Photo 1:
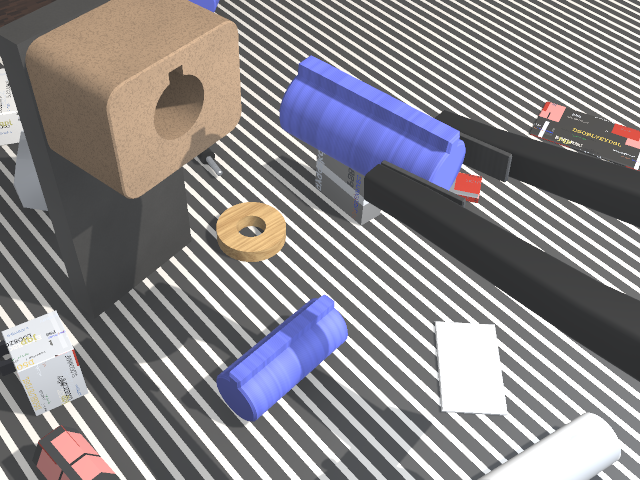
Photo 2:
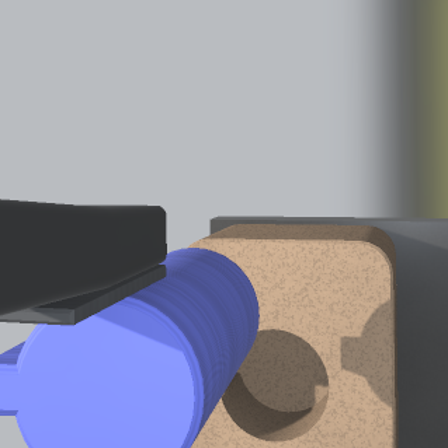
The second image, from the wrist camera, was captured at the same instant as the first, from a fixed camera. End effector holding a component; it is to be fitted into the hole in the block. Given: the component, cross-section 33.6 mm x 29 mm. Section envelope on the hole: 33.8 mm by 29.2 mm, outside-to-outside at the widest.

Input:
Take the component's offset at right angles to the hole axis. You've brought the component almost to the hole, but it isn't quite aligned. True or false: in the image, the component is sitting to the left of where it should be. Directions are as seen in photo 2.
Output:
True

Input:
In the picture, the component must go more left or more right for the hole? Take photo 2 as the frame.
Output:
More right

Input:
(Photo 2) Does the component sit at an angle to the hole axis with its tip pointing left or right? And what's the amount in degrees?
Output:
left, 2°

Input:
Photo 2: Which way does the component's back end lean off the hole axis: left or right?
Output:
right

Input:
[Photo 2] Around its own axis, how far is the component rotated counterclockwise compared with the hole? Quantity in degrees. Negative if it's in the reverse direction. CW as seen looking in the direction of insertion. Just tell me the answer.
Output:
0

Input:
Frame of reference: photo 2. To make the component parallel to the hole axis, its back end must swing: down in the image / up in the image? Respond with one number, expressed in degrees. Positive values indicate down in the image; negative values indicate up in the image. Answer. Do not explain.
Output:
0

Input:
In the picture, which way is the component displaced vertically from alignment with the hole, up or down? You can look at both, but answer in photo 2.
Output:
Up
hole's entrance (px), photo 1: (179, 107)
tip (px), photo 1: (300, 98)
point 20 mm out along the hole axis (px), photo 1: (215, 127)
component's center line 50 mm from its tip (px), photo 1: (403, 153)
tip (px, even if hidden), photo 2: (194, 313)
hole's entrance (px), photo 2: (273, 385)
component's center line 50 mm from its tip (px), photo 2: (137, 365)
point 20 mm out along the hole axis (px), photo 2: (261, 406)
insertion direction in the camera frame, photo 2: [0.17, 0.06, 0.98]
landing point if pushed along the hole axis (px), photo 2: (232, 284)
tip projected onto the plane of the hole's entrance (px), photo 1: (221, 58)
